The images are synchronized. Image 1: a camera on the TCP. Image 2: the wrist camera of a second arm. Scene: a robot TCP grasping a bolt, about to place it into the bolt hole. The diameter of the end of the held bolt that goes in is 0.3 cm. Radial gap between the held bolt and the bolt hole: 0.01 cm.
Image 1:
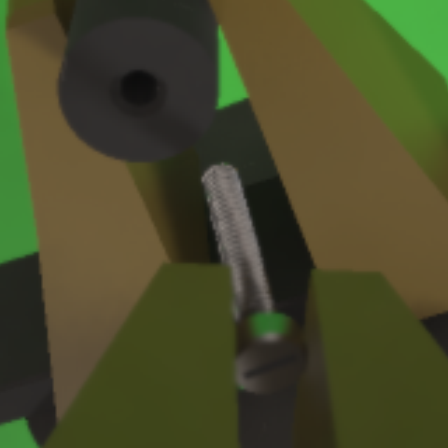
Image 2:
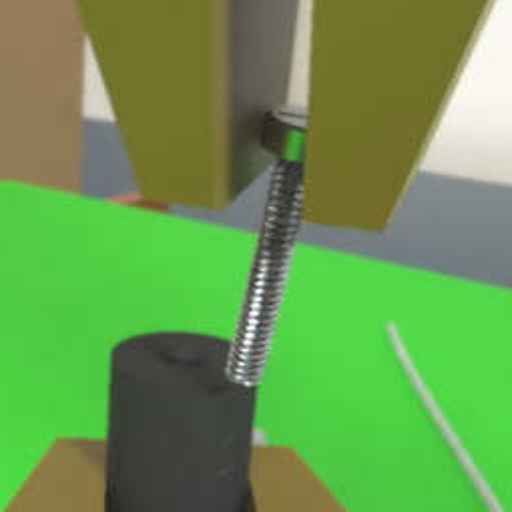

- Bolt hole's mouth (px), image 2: [184, 357]
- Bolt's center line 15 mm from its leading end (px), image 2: [285, 204]
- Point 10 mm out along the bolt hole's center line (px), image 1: [131, 152]
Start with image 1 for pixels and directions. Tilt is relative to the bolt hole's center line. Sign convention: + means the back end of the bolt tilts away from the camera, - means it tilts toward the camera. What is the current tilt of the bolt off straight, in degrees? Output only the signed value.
+7
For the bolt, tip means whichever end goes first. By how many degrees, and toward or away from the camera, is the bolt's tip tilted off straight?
7 degrees, toward the camera.
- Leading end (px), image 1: [220, 176]
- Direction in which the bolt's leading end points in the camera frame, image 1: [-0.16, -0.52, 0.84]
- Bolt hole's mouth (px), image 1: [138, 91]
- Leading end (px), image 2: [242, 376]
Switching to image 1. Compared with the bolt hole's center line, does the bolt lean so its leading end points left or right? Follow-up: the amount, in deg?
9° left
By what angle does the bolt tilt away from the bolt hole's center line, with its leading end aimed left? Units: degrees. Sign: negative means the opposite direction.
9
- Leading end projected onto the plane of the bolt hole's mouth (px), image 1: [220, 164]
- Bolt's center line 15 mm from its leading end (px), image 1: [252, 301]
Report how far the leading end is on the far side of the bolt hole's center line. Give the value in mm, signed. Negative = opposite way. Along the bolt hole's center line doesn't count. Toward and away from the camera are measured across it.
6.5
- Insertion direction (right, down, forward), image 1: [-0.01, -0.41, 0.91]
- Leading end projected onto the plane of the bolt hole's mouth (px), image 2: [240, 400]
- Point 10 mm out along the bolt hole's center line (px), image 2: [192, 249]
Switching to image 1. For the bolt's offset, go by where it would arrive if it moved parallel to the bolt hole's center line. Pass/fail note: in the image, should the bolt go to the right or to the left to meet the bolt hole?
To the left
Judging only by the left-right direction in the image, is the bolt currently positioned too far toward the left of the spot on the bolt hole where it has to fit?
No
